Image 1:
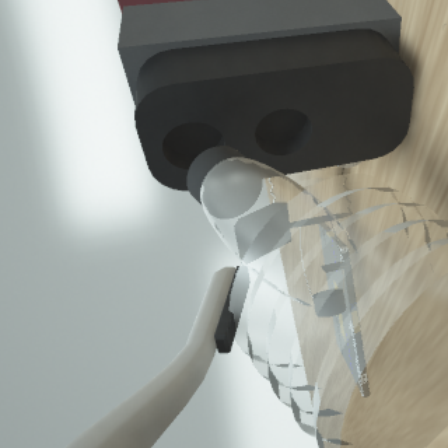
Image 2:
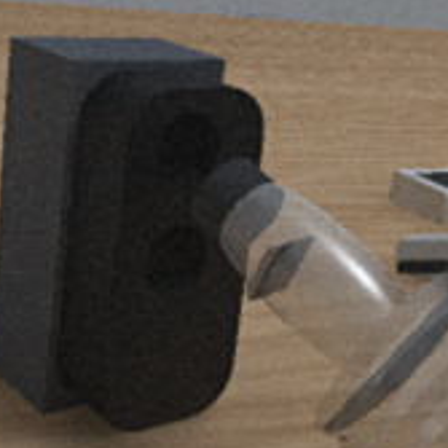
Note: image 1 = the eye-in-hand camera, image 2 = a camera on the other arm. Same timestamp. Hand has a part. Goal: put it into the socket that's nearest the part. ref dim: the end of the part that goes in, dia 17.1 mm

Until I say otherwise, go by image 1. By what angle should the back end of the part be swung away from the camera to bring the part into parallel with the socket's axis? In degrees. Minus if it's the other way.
13
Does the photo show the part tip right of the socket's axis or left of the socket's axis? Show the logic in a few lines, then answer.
Tip at [216, 173], socket at [194, 147]
Gap along the axis ≈ 12.9 mm
Pushed straight in, it lands at [212, 145]
Its miss has a component of 18.1 px right
Scale that way ≈ 3.6 px/mm
Offset = 18.1 / 3.6 = 5.0 mm
Answer: right
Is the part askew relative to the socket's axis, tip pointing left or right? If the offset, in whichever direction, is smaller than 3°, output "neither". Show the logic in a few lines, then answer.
Tip at [216, 173]
50 mm back along its center line: [324, 269]
If it were straight, that would be at [236, 337]
The difference has a component of 93.2 px right
At about 5.05 px/mm, that's 93.2 / 5.05 = 18.5 mm
Its back end leans asin(18.5 / 50) = 22° that way, so its tip points left
Answer: left
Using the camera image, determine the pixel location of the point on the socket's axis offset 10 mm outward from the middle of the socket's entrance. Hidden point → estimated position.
[196, 169]
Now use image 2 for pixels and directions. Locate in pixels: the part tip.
[221, 188]
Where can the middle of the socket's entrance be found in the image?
[189, 149]
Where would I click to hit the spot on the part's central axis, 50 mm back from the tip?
[393, 349]
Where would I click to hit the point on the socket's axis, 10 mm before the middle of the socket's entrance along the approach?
[217, 161]
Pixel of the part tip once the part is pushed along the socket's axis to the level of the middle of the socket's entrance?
[185, 171]
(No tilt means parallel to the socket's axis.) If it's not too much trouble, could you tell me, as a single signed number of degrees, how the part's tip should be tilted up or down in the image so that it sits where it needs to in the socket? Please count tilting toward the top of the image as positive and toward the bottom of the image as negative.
-17°
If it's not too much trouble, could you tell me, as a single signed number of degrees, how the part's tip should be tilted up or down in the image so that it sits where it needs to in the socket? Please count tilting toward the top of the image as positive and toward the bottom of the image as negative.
-17°
